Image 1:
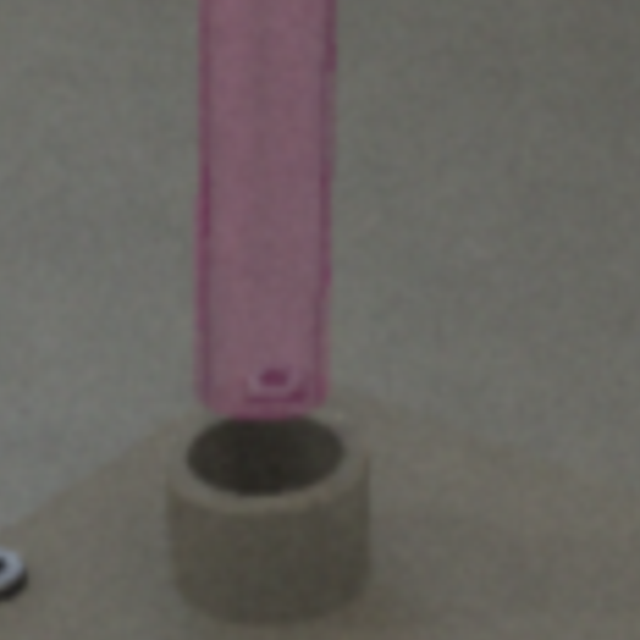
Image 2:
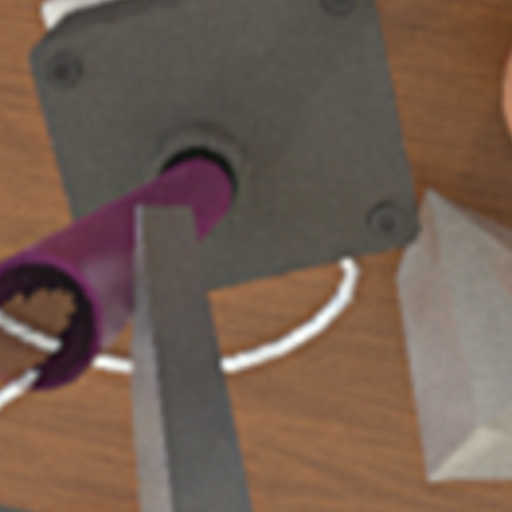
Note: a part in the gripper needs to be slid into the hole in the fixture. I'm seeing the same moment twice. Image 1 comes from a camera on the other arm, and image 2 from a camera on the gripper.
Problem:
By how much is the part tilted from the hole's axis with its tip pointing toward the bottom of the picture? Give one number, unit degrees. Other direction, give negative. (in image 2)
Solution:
8

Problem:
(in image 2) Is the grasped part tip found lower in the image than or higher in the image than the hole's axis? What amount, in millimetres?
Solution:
0.1 mm lower

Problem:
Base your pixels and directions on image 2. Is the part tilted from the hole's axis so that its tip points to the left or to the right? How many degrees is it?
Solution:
6° right
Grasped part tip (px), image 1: [261, 394]
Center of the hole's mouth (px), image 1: [264, 453]
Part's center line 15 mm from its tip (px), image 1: [264, 216]
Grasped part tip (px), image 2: [197, 194]
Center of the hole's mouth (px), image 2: [197, 185]
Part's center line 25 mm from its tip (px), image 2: [178, 209]
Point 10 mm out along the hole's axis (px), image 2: [196, 200]
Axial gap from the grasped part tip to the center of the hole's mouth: 5.6 mm
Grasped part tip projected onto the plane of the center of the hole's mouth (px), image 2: [197, 186]
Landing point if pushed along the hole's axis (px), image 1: [264, 453]
